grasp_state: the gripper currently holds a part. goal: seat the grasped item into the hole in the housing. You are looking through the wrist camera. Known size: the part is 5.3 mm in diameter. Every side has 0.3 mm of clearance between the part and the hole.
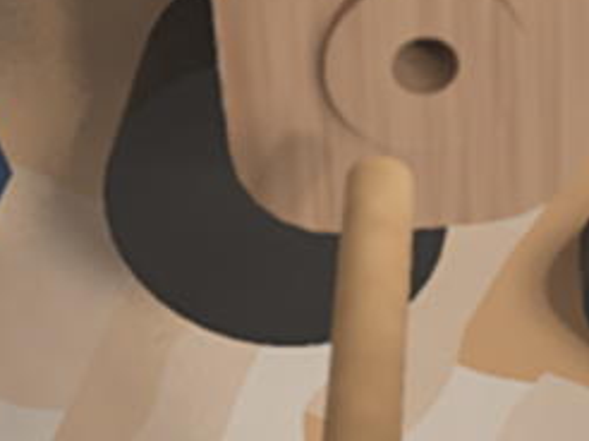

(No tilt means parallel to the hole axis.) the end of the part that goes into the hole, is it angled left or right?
right
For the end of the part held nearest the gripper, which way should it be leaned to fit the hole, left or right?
right
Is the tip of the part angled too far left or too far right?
Too far right
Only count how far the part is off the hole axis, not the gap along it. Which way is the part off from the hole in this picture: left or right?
left
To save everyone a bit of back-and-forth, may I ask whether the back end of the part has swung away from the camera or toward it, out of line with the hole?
Away
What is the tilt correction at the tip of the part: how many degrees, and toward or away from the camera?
6° away from the camera
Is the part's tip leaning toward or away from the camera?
It's leaning toward the camera.
